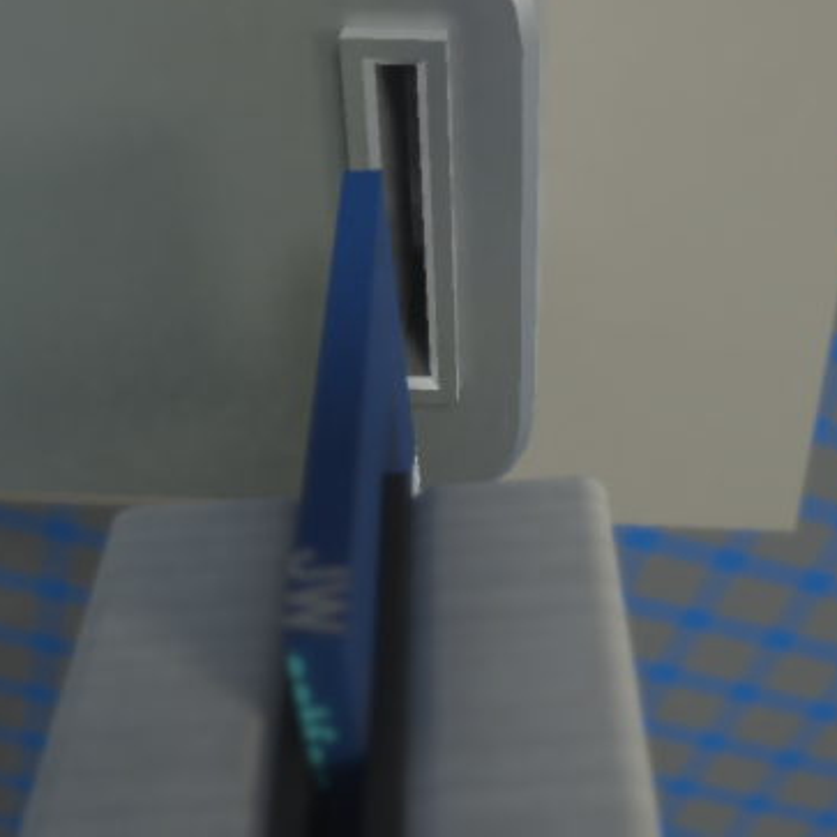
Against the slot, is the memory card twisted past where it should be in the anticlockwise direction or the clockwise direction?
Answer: anticlockwise
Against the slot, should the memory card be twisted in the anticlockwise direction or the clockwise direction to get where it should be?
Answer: clockwise
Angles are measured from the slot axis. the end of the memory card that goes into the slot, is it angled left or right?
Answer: left
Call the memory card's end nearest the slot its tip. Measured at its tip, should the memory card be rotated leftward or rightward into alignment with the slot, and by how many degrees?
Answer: Rightward, 6°
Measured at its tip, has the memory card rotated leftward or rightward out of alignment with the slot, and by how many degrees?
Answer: Leftward, 6°
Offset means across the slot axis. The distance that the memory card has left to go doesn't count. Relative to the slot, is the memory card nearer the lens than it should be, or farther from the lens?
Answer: Farther
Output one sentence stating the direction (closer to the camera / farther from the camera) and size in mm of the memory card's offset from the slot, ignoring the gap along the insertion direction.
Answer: The memory card is 0.9 mm farther from the camera.
